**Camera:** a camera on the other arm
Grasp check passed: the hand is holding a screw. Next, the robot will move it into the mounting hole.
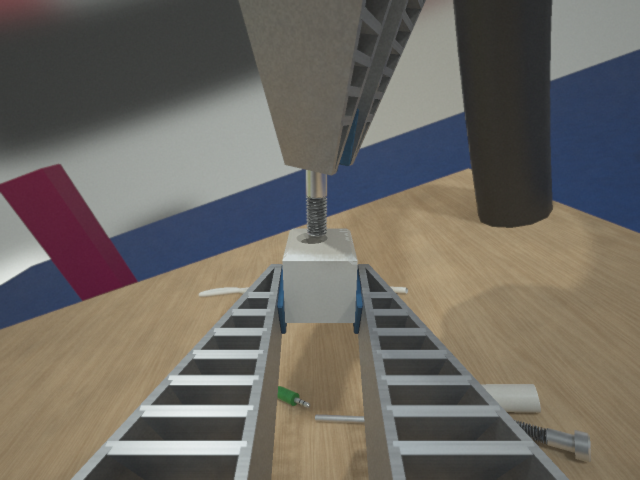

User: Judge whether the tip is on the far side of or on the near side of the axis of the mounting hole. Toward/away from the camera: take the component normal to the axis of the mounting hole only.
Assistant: far side
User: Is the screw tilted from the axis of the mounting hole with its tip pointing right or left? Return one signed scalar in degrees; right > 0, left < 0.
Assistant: 0
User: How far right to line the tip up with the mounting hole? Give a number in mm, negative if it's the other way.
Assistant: -1.9
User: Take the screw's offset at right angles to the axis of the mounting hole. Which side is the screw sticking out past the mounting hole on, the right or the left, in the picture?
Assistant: right
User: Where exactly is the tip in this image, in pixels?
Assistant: [316, 233]
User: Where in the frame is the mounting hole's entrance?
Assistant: [311, 237]
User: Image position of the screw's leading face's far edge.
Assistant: [316, 229]
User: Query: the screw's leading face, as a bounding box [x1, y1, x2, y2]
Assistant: [307, 229, 326, 236]
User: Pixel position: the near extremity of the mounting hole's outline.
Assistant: [311, 242]
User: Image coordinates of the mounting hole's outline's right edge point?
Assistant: [323, 237]
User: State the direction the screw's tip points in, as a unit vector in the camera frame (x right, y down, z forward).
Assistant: [0.00, 0.93, 0.38]
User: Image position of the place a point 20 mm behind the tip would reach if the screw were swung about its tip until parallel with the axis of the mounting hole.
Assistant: [316, 182]
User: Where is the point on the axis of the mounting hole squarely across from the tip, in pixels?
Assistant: [311, 237]
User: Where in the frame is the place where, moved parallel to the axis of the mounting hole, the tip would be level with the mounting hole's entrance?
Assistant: [316, 233]
